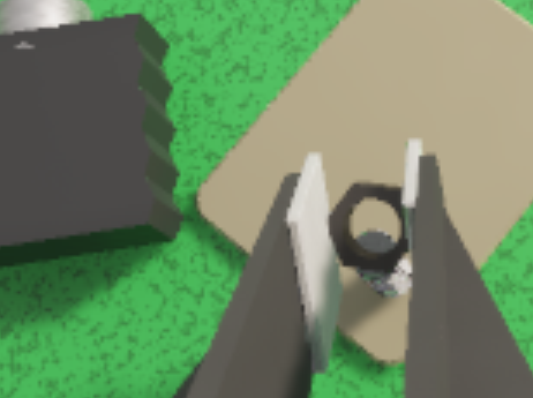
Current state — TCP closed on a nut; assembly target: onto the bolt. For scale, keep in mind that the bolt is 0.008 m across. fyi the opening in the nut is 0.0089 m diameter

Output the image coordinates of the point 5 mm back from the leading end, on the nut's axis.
x=373, y=227
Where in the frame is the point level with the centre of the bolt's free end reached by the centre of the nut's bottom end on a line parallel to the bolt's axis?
x=380, y=228
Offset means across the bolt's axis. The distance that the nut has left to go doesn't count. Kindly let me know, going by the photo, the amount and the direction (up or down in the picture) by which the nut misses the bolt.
Up, 4 mm
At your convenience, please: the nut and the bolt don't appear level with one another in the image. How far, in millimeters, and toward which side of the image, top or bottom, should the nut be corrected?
Toward the bottom, 4 mm
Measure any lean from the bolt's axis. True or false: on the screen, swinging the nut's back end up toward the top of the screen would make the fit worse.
False
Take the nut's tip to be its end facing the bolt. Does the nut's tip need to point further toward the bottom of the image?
Yes
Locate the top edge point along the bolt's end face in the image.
x=373, y=229
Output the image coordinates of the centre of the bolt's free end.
x=373, y=253
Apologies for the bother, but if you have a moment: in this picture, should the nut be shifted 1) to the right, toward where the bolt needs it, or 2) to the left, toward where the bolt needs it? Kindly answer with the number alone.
2
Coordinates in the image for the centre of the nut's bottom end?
x=378, y=224
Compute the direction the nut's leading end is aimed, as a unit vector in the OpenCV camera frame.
[0.09, 0.03, 1.00]
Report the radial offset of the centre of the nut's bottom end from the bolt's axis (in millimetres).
4 mm
